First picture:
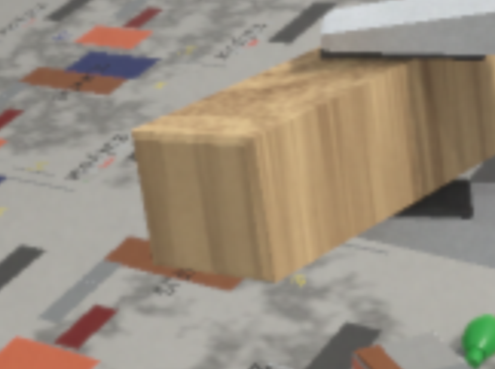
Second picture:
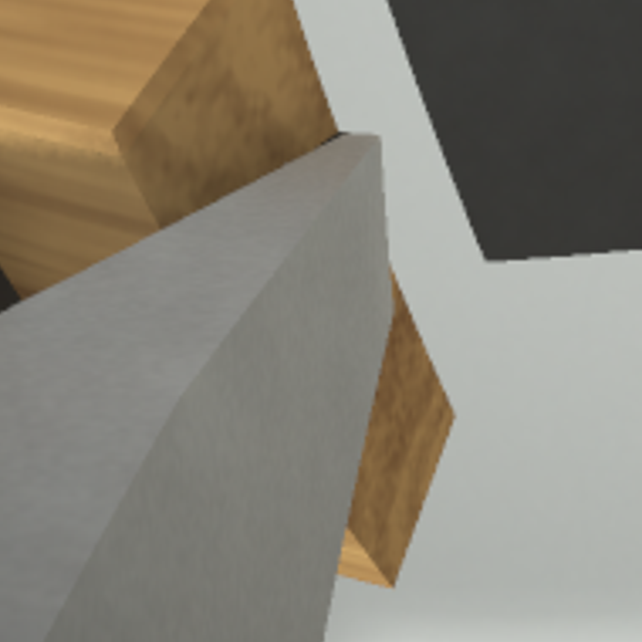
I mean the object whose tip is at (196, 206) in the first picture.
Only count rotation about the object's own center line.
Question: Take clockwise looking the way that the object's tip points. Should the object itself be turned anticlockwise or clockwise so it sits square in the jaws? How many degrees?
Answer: 8° anticlockwise

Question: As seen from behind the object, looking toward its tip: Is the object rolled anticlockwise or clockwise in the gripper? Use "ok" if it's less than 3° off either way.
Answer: clockwise

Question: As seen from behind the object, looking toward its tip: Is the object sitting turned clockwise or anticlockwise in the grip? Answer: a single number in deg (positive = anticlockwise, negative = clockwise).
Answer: -8

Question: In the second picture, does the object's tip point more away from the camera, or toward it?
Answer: away
